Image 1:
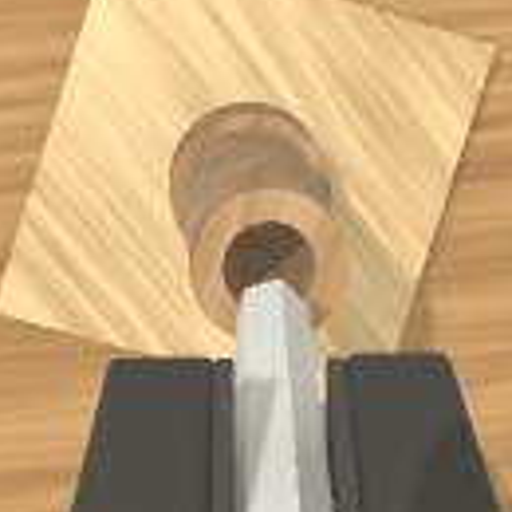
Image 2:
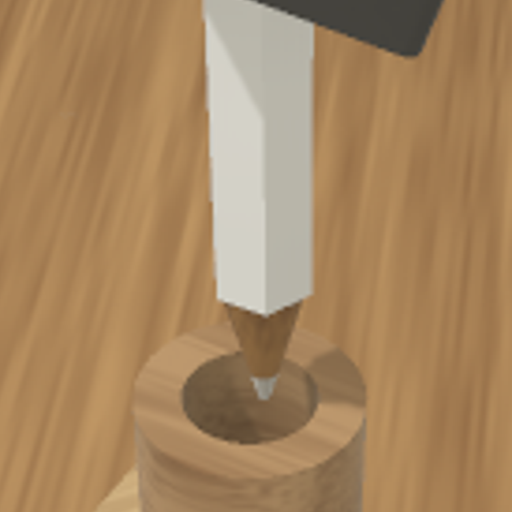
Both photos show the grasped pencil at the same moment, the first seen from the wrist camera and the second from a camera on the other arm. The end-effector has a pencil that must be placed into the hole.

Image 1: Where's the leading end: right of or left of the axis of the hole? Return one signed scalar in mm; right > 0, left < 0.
0
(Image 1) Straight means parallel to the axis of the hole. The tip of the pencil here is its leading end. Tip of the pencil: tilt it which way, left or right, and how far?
3° to the left
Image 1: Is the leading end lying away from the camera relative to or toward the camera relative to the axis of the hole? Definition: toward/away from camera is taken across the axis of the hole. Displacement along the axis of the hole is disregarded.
Away
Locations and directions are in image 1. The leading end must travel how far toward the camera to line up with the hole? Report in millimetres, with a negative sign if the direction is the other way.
1
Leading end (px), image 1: [269, 277]
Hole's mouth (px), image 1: [269, 267]
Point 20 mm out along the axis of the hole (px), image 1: [284, 324]
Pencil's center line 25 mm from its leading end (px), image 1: [273, 354]
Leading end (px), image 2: [264, 397]
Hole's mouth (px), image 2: [250, 396]
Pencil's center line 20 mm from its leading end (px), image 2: [261, 205]
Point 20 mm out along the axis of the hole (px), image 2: [247, 195]
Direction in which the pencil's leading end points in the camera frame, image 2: [-0.02, 0.61, 0.79]
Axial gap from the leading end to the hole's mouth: 0 mm
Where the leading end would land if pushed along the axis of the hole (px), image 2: [264, 398]
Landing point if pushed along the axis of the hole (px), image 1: [269, 277]
